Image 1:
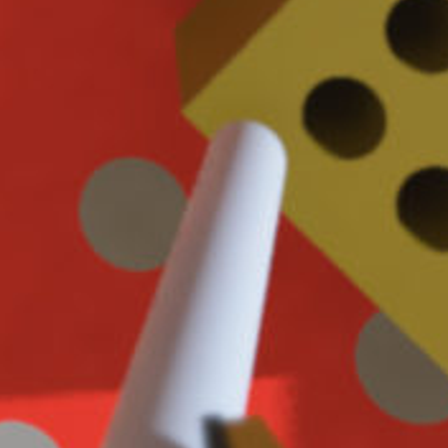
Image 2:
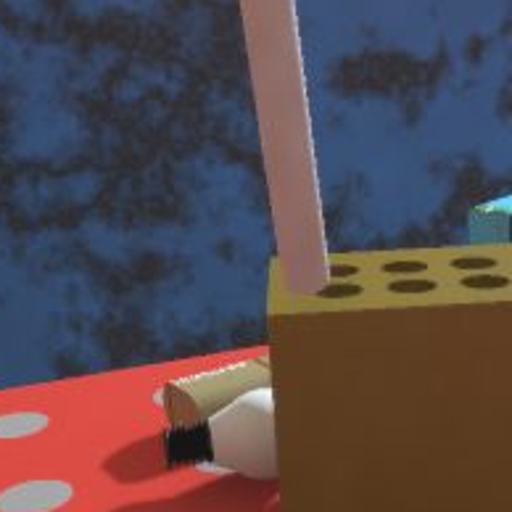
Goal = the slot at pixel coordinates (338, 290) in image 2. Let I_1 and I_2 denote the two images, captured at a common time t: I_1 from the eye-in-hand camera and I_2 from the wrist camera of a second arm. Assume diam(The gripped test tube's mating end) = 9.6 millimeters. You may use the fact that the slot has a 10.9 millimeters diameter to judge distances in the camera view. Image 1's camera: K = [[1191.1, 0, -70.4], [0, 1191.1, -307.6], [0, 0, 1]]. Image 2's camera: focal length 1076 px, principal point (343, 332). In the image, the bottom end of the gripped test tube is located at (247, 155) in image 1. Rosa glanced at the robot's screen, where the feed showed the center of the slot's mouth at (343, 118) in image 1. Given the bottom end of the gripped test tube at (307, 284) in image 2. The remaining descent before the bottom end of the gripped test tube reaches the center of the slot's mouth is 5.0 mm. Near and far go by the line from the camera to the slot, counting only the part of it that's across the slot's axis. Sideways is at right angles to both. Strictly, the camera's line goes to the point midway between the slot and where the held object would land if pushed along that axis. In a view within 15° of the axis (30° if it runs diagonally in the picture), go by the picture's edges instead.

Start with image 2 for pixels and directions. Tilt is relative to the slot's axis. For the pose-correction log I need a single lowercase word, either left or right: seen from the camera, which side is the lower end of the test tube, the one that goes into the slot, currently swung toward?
right

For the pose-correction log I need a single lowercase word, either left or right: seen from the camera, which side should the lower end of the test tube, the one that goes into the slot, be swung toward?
left

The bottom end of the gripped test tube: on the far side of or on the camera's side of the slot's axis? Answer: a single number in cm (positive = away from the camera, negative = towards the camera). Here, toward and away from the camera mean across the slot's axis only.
-1.19

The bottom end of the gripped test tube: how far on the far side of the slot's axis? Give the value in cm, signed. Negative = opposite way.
-1.19

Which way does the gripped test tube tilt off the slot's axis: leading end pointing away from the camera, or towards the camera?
away
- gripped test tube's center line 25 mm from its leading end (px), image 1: (227, 232)
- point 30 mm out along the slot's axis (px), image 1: (387, 188)
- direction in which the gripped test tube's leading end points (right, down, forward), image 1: [0.34, 0.03, 0.94]
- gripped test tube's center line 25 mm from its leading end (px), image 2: (290, 167)
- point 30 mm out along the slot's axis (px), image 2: (330, 150)
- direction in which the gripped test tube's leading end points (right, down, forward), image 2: [0.11, 0.88, 0.47]
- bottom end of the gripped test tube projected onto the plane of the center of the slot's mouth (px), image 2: (308, 308)
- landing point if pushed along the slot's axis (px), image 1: (244, 145)
